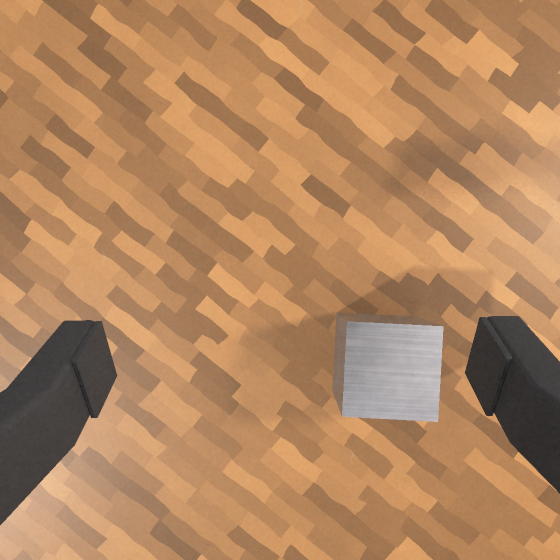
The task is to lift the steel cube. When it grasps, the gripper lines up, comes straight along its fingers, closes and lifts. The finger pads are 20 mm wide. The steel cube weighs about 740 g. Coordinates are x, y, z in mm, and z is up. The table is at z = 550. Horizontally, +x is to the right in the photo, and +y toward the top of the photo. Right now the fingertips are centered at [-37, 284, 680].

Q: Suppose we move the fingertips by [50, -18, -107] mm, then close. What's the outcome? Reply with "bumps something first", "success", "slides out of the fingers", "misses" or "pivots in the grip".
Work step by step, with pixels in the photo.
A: Open fingertips: [287, 347] and [482, 345]
Their height above the table: 23 mm
Way in: clear.
The fingers overlap it by 32 mm from their tips.
Width at the pads: 46 mm
Once gripped, the pads press on it head-on.
Weight: about 740 g
Center of mass: [382, 361]
The pads can hold that.
Answer: success

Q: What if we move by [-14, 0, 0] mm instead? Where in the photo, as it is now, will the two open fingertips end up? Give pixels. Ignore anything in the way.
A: [61, 348] and [420, 345]

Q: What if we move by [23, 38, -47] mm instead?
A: [218, 229] and [482, 226]

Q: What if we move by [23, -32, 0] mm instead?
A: [190, 461] and [551, 460]

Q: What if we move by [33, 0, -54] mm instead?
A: [245, 325] and [498, 323]

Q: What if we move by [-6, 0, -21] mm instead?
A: [119, 337] and [426, 334]
